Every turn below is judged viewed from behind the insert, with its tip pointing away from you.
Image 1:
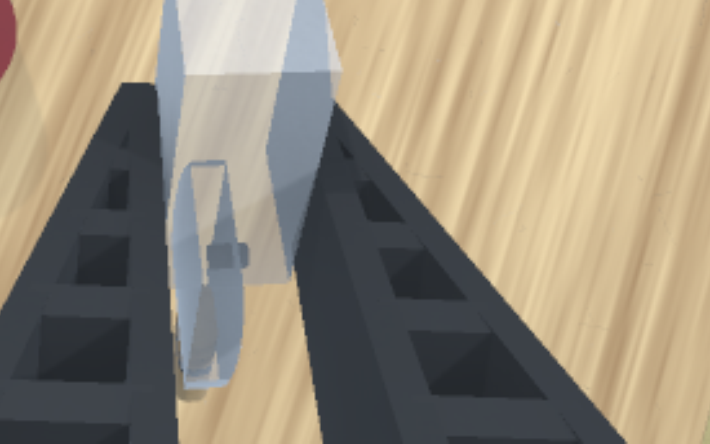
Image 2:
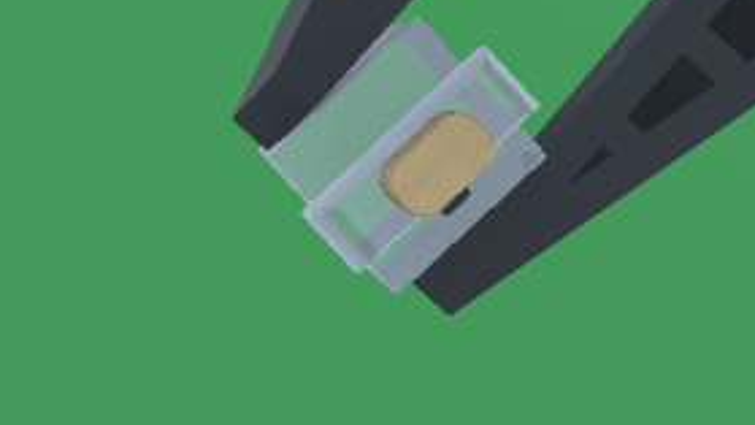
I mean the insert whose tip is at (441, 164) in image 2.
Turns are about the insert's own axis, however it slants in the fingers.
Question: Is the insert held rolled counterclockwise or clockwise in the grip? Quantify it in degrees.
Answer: 5 deg counterclockwise
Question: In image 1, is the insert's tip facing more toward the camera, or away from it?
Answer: Away
